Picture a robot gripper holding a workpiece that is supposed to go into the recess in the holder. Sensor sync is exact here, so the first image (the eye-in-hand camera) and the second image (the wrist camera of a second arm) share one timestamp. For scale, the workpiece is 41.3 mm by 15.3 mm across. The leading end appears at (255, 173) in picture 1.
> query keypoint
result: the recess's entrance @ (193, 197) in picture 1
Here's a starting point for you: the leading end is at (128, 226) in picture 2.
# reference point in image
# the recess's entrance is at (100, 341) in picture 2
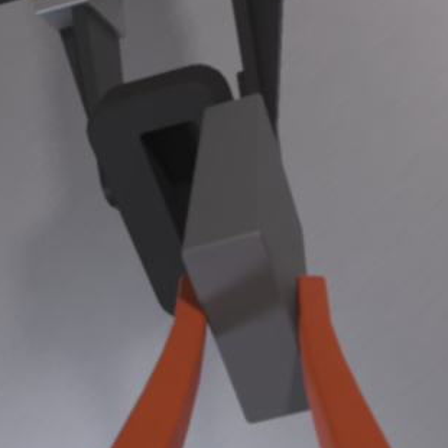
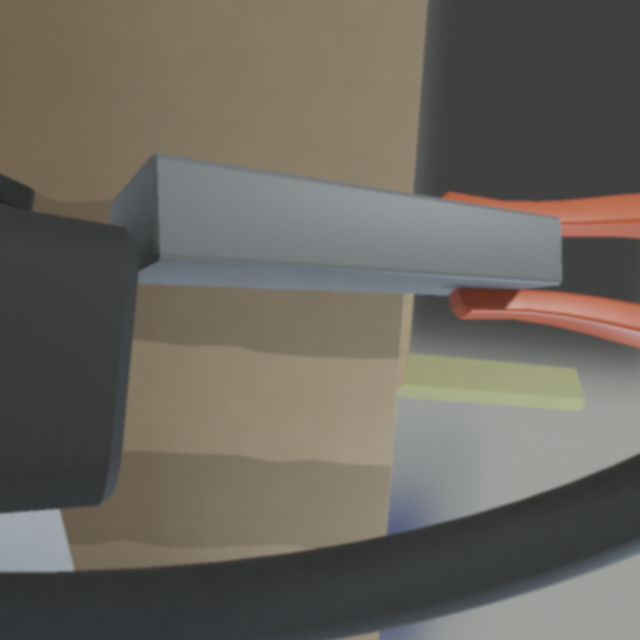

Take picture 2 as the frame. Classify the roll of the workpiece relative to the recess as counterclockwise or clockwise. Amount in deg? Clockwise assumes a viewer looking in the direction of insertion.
Clockwise, 1 degree
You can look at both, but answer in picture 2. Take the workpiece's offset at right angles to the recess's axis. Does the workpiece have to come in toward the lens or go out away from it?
out
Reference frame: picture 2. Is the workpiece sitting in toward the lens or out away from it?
in
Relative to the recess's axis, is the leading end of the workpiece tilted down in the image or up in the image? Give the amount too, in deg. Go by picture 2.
Down, 6 degrees
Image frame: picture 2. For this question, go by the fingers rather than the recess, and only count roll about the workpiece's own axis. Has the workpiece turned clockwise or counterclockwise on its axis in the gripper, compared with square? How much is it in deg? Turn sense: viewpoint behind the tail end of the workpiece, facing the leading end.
Counterclockwise, 17 degrees
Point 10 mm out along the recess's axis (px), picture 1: (187, 214)
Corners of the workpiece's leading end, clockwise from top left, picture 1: (205, 109), (259, 94), (301, 231), (251, 245)
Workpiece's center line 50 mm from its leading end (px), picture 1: (254, 265)
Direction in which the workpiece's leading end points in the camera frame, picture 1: [-0.01, -0.52, 0.86]
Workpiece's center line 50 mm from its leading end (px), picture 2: (406, 251)
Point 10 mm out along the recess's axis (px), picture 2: (171, 346)
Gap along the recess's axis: 1.8 mm
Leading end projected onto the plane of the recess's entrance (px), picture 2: (115, 224)
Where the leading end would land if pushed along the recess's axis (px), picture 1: (256, 170)
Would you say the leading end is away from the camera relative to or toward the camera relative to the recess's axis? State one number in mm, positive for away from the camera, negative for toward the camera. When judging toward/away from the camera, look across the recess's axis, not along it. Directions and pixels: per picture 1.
-13.2
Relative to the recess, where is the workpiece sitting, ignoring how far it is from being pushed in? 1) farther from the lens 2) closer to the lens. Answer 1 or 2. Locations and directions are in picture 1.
2
